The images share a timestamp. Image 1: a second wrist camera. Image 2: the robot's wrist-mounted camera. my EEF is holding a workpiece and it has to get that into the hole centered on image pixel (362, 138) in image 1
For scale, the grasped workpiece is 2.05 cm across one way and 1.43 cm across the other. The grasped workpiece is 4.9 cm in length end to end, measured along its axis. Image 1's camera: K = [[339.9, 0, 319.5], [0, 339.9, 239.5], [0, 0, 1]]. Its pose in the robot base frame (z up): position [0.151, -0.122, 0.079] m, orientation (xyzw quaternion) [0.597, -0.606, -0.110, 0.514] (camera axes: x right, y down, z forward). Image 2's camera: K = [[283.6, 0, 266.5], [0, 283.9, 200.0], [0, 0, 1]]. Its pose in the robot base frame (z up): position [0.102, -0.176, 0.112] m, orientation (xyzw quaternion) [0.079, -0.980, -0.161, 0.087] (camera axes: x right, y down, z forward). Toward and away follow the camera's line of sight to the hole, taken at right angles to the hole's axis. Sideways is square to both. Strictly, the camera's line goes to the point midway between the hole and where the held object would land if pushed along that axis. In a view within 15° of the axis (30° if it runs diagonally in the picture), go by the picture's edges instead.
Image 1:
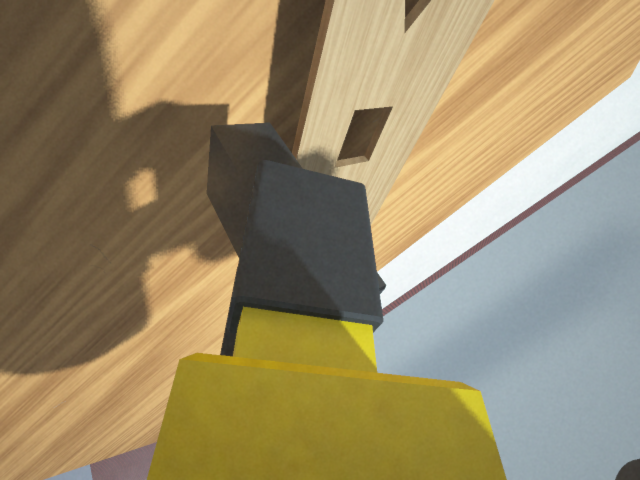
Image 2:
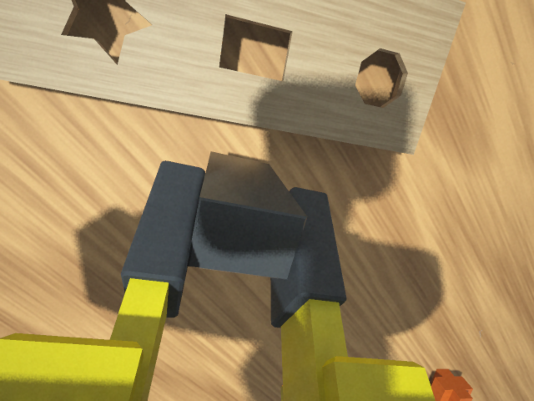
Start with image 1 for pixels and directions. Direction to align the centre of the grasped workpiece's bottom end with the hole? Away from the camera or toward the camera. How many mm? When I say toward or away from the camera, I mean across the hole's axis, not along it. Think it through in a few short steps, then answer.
Tip at (236, 158), hole at (362, 138)
Gap along the axis ≈ 0.1 mm
Pushed straight in, it lands at (235, 158)
Its miss has a component of 63.6 px toward the camera
Scale that way ≈ 2.37 px/mm
Offset = 63.6 / 2.37 = 26.8 mm
Answer: 26.8 mm away
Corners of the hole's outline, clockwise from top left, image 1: (354, 110), (393, 106), (368, 161), (334, 167)
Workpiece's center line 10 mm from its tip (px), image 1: (252, 185)
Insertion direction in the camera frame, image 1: [-0.49, -0.75, 0.45]
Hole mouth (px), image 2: (255, 49)
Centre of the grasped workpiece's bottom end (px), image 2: (236, 177)
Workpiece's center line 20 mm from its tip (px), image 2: (239, 194)
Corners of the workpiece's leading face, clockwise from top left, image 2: (210, 151), (268, 163), (259, 201), (203, 190)
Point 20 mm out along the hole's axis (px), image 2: (264, 35)
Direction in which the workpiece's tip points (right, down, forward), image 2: [-0.14, -0.33, 0.93]
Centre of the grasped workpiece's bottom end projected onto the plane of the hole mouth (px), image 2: (236, 177)
